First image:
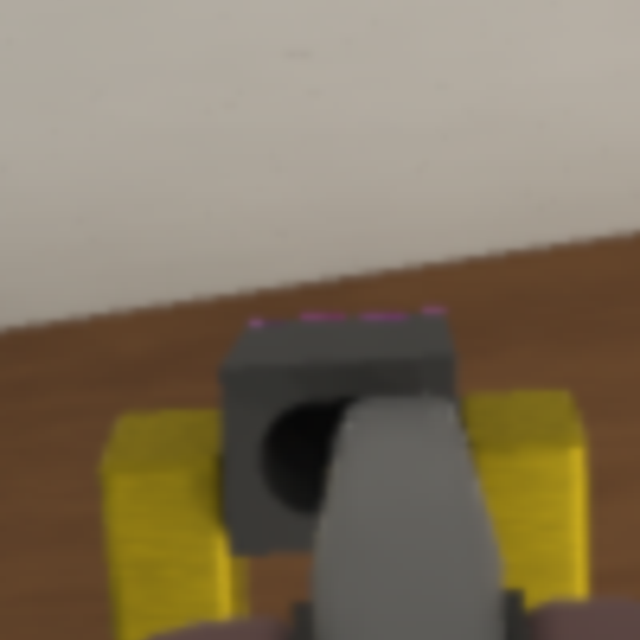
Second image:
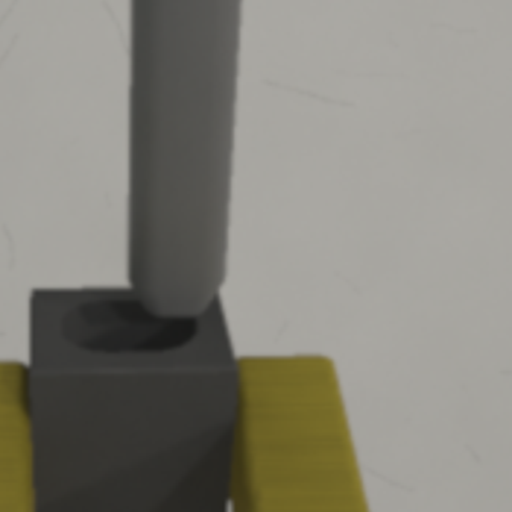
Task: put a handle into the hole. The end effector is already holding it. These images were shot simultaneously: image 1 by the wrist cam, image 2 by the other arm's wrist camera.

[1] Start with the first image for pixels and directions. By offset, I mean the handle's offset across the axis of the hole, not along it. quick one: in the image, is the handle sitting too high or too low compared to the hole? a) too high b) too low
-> a
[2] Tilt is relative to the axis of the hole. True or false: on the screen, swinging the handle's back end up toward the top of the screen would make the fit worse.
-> True
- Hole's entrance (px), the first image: x=342, y=456
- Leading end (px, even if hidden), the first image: x=399, y=425
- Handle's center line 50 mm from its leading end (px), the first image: x=404, y=532
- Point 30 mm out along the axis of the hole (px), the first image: x=333, y=532
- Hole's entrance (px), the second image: x=128, y=325
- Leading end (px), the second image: x=175, y=307
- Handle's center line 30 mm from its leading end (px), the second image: x=184, y=52
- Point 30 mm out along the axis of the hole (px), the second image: x=133, y=72
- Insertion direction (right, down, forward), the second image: [0.03, 0.85, 0.52]
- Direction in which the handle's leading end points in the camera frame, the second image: [0.03, 0.87, 0.49]
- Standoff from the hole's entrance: 0.5 mm
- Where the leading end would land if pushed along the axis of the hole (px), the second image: x=175, y=311
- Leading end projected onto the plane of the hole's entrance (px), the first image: x=399, y=424
